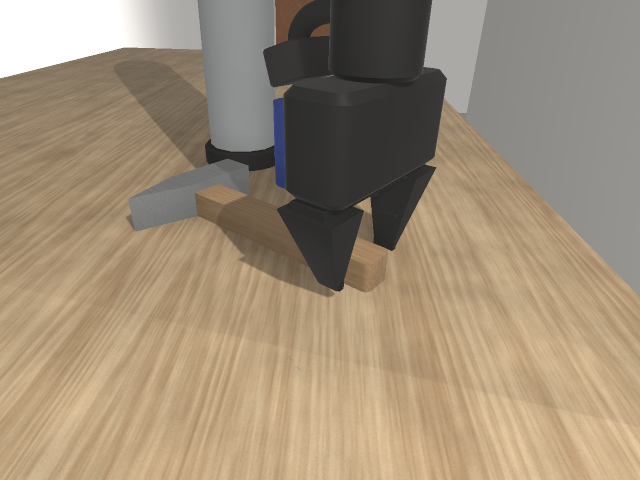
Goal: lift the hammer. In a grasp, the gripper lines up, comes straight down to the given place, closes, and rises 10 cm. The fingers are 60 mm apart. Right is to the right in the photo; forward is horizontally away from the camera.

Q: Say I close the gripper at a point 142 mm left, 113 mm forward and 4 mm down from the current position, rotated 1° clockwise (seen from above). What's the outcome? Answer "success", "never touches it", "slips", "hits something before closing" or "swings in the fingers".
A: hits something before closing
